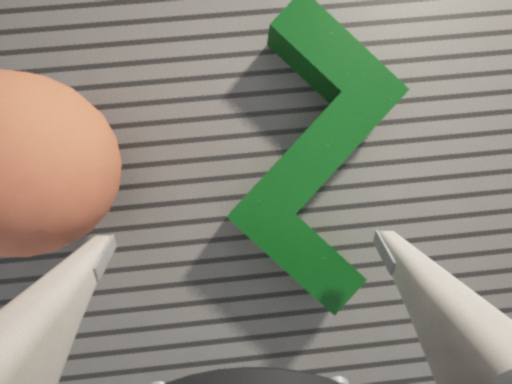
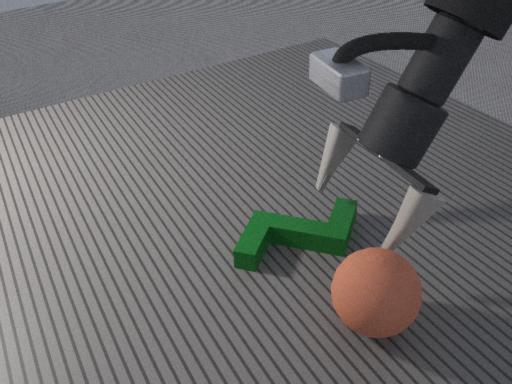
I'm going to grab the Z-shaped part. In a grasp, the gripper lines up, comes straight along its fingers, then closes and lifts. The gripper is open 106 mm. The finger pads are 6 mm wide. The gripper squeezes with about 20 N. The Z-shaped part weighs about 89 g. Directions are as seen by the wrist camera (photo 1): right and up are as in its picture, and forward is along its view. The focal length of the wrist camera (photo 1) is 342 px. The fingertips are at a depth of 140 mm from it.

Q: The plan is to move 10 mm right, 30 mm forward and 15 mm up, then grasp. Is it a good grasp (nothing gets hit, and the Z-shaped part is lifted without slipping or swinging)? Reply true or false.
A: true
